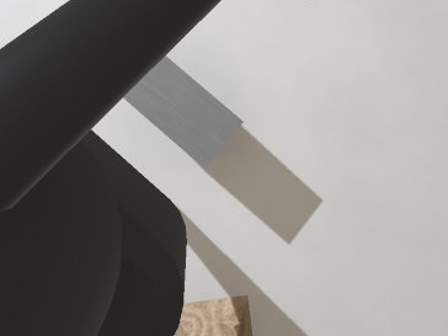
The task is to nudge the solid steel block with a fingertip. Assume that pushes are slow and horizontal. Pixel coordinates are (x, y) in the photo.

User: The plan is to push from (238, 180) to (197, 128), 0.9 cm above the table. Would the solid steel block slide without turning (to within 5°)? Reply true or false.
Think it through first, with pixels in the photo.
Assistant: In the photo, it goes mostly up.
The center of mass is at (180, 106).
The push's line passes through the center of mass.
Pushing up, through the center of mass, slides it with almost no turn.
Answer: true
